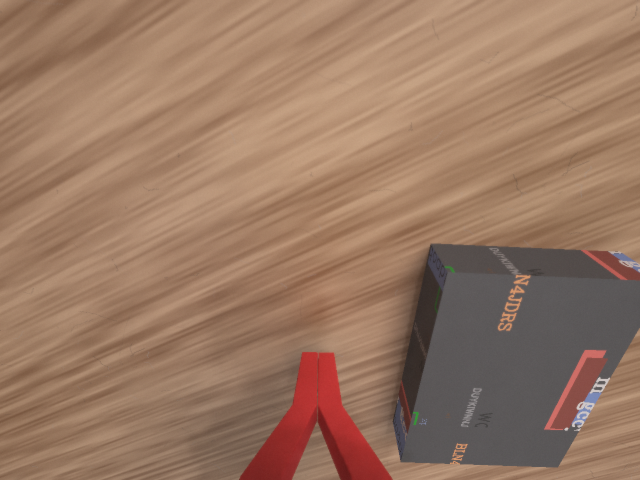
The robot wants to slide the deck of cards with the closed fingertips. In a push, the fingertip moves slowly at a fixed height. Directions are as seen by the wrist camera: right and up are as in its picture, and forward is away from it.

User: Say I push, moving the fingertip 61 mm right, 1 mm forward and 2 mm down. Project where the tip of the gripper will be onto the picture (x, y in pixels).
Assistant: (475, 366)

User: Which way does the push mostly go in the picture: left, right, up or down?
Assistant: right

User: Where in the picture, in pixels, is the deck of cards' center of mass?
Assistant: (500, 366)

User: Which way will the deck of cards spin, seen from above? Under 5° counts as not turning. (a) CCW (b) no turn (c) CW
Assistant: b
